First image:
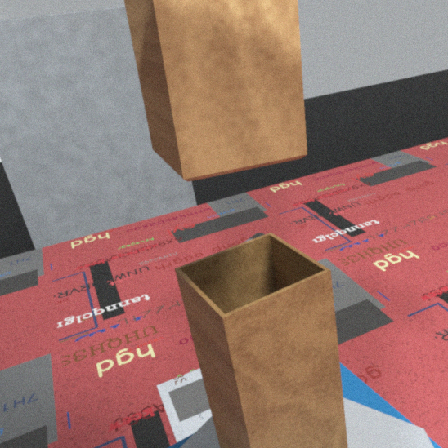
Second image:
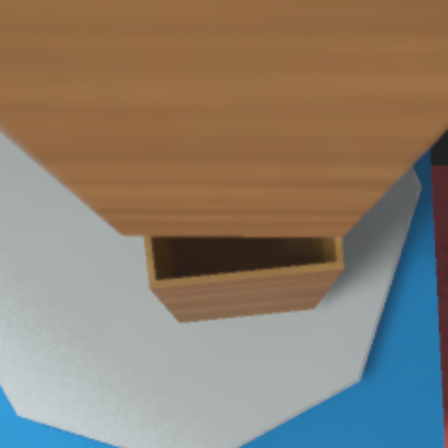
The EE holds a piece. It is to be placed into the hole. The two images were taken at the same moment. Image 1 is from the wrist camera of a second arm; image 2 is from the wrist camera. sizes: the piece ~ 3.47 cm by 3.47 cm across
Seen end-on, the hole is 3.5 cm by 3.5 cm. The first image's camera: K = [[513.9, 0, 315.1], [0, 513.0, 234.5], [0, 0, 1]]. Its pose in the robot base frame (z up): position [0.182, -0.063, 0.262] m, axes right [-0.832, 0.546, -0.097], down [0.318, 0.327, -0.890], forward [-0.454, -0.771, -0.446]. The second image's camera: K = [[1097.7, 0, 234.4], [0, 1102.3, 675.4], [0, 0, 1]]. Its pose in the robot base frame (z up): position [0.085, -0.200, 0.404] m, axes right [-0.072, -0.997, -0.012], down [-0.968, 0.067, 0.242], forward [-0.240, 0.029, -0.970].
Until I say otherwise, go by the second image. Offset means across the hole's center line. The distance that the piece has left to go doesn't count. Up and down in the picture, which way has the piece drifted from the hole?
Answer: Up
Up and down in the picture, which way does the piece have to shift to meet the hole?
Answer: Down
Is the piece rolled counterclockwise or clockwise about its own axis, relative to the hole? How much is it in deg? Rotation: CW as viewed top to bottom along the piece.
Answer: 6° clockwise
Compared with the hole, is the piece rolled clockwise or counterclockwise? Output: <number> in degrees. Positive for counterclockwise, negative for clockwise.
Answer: -6
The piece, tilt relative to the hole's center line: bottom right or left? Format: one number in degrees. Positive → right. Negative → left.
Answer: 0
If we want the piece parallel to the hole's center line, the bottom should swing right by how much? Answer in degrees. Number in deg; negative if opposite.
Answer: 0
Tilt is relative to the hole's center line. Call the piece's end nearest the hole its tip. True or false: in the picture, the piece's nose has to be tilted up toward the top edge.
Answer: False
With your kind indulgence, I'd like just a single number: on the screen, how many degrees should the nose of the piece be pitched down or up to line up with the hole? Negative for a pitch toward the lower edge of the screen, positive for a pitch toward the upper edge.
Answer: -3°
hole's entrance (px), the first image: (250, 269)
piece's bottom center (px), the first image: (226, 155)
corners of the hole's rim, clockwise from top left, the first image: (179, 268), (269, 234), (324, 270), (224, 314)
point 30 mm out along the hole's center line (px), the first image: (234, 183)
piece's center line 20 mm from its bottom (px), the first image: (217, 85)
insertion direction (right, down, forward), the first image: [0.10, 0.89, 0.45]
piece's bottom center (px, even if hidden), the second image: (232, 115)
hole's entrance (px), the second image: (236, 173)
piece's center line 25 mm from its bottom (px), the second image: (231, 78)
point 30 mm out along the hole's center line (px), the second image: (235, 136)
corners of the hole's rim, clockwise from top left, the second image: (133, 81), (322, 60), (336, 262), (155, 280)
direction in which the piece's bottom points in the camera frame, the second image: [0.01, -0.29, 0.96]
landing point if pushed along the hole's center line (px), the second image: (235, 167)
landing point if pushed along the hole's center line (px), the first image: (247, 270)
